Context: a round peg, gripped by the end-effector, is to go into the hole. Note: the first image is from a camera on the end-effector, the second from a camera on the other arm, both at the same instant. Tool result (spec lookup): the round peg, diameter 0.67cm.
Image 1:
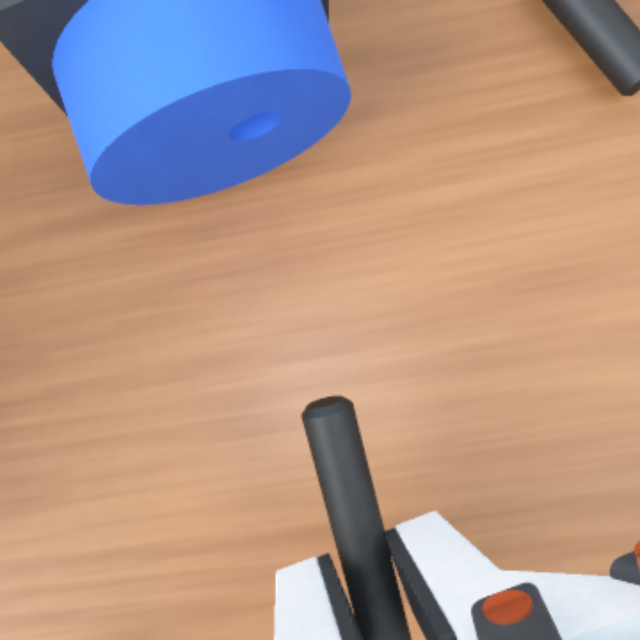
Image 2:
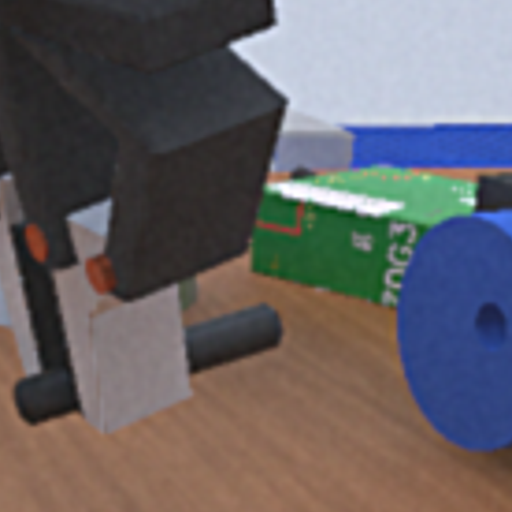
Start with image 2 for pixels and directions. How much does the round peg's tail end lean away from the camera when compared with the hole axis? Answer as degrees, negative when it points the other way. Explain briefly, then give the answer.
If it were straight, the round peg would be seen about 58° from end-on
It's seen about 66° from end-on
Its tail end leans 66 - 58 = 8° away from the camera, so its leading end points toward the camera
Answer: 8
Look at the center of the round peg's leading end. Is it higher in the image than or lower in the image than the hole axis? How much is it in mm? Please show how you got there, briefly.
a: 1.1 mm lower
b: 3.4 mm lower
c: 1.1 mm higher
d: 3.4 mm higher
Leading end at (274, 323), hole at (490, 326)
Gap along the axis ≈ 36.3 mm
Pushed straight in, it lands at (481, 304)
Its miss has a component of 23.2 px up in the image
Scale that way ≈ 6.74 px/mm
Offset = 23.2 / 6.74 = 3.4 mm
Answer: d
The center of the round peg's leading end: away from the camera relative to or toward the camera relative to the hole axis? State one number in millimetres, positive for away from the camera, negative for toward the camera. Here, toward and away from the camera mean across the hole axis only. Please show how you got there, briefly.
Image 2: leading end at (274, 323), hole at (490, 326)
Image 1: leading end at (325, 401), hole at (254, 126)
Let g be the gap along the axis, d the offset away from image 2's camera, and s the offset downward in image 2
s ≈ -3.4 mm
In image 2 it looks 29.2 mm out along the axis: 0.78 g + 0.63 d + 0.01 s = 29.2
In image 1 it looks -2.6 mm across the axis (right is positive): -0.96 d + 0.28 s = -2.6
Solving: g = 36.1 mm, d = 1.7 mm
Answer: 1.7
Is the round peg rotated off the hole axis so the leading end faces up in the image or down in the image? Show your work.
Leading end at (274, 323)
30 mm back along its center line: (81, 384)
If it were straight, that would be at (84, 341)
The difference has a component of 42.9 px down in the image
At about 7.41 px/mm, that's 42.9 / 7.41 = 5.8 mm
Its tail end leans asin(5.8 / 30) = 11° that way, so its leading end points up in the image
Answer: Up
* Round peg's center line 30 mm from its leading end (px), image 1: (378, 610)
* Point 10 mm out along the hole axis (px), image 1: (279, 201)
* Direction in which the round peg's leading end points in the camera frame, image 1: [-0.27, -0.93, -0.24]
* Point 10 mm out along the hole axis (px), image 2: (436, 332)
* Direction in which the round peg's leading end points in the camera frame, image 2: [0.92, -0.28, 0.26]
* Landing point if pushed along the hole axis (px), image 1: (232, 126)
